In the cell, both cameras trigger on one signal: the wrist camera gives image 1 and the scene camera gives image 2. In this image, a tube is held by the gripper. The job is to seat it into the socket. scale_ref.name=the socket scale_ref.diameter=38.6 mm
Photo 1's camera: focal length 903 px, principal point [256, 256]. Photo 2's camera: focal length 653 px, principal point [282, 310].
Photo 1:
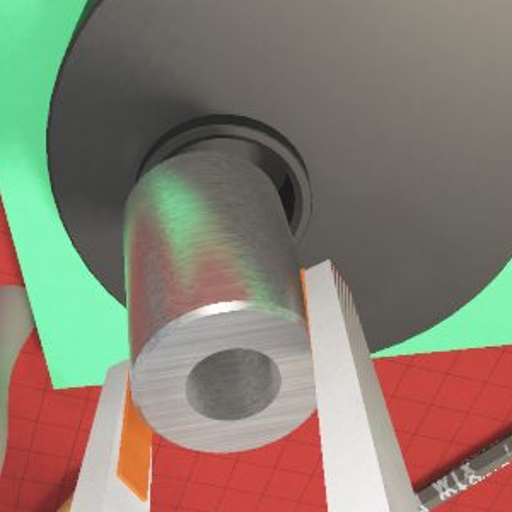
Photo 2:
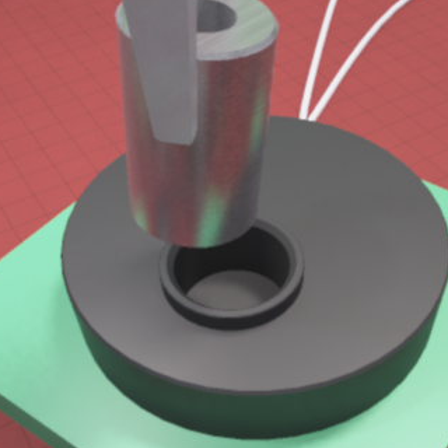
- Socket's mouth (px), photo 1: [223, 207]
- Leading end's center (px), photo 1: [203, 221]
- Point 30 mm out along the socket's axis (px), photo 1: [225, 269]
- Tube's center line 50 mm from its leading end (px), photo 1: [228, 360]
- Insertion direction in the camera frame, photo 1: [-0.05, -0.53, 0.84]
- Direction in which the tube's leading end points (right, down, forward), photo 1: [-0.15, -0.57, 0.81]
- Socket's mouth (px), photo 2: [231, 260]
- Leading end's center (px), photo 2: [194, 203]
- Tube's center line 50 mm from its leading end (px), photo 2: [198, 44]
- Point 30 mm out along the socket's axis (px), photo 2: [227, 189]
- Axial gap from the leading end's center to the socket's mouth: 22.9 mm
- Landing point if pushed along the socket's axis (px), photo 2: [201, 255]
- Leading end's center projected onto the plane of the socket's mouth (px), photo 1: [203, 177]
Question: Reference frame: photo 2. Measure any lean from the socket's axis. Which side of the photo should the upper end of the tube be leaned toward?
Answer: The left.
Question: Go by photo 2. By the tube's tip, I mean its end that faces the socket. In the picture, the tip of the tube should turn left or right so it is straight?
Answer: right
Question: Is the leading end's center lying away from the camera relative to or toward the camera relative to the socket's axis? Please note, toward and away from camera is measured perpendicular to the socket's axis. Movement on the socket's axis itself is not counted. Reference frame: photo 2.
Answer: Away
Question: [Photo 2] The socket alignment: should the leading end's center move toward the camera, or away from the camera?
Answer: Toward
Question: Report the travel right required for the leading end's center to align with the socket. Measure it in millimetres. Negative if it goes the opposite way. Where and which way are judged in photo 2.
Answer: 9.9
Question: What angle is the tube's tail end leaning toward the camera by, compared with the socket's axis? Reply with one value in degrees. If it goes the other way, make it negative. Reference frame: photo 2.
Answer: -2
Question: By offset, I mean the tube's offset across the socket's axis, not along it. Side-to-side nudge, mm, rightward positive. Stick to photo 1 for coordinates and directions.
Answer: 5.1 mm
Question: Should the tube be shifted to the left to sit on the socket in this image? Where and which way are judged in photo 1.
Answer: No
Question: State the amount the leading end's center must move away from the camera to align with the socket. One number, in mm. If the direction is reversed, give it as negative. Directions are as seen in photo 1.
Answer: 9.0
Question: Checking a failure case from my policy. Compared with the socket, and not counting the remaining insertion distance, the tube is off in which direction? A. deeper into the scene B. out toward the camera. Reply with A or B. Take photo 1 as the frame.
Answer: B
